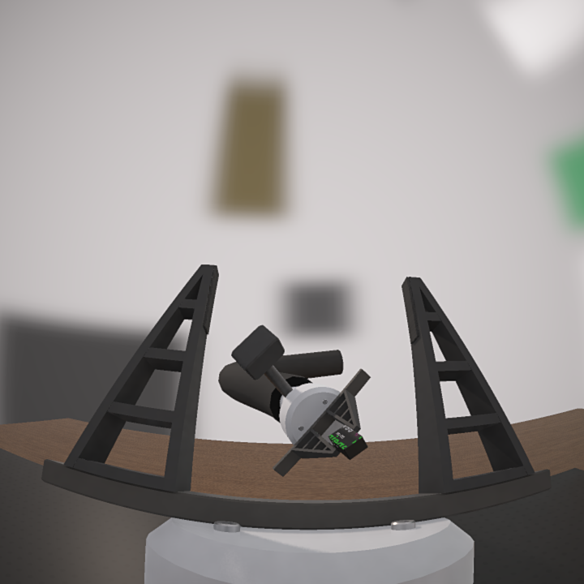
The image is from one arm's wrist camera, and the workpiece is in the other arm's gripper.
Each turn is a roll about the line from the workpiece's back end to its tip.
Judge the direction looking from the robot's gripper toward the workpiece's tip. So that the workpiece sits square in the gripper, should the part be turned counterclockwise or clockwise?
Clockwise
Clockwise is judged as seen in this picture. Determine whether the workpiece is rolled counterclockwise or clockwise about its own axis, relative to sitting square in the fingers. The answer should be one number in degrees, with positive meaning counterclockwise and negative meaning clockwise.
-17.1
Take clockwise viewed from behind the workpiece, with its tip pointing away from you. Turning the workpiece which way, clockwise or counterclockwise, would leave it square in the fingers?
Clockwise
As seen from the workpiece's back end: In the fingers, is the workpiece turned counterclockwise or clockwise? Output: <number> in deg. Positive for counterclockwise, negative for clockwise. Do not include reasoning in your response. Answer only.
+17.1
